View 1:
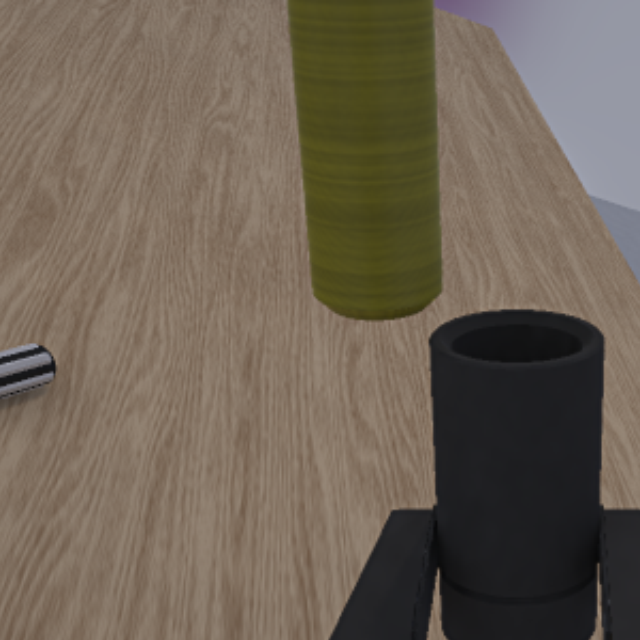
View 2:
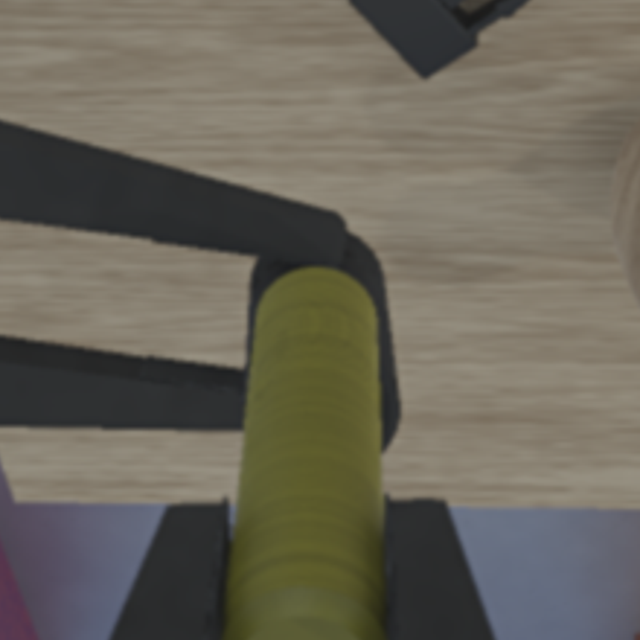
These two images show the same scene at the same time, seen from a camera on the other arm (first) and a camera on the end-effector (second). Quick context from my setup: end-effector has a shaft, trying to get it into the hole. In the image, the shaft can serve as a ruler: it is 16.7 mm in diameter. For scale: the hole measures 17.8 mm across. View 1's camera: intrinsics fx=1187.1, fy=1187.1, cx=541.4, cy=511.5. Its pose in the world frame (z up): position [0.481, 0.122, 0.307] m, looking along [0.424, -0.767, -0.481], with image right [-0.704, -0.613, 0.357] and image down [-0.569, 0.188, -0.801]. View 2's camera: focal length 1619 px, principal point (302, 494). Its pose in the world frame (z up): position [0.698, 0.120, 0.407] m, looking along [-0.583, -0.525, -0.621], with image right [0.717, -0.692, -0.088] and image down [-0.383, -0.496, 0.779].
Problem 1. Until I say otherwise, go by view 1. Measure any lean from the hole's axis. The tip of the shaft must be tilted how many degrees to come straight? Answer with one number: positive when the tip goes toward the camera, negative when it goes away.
+2°

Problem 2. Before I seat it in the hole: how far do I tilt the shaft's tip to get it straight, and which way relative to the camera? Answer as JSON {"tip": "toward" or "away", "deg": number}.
{"tip": "toward", "deg": 2}

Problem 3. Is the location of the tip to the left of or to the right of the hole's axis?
Left

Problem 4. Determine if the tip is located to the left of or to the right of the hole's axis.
Left

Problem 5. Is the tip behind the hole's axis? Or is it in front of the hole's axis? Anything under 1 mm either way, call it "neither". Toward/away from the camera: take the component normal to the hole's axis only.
In front

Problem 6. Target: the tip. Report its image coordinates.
(379, 303)

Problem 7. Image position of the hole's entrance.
(517, 335)

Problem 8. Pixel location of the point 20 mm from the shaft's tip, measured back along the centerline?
(369, 146)

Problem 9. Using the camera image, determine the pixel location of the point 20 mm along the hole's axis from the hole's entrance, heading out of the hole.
(515, 184)

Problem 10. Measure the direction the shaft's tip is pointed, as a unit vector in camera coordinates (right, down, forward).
[-0.01, 0.87, 0.49]

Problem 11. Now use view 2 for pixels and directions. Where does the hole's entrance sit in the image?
(322, 412)

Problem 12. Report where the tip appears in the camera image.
(316, 317)

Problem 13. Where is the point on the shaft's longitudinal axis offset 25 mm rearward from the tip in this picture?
(313, 401)

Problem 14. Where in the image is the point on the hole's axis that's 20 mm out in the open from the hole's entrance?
(324, 481)

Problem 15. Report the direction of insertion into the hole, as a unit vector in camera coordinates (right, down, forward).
[-0.01, -0.52, 0.86]

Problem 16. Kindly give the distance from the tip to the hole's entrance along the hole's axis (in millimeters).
5.3

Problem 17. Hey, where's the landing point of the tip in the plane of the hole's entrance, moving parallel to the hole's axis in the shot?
(315, 301)

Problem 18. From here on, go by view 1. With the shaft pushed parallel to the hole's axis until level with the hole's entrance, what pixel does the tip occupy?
(381, 342)
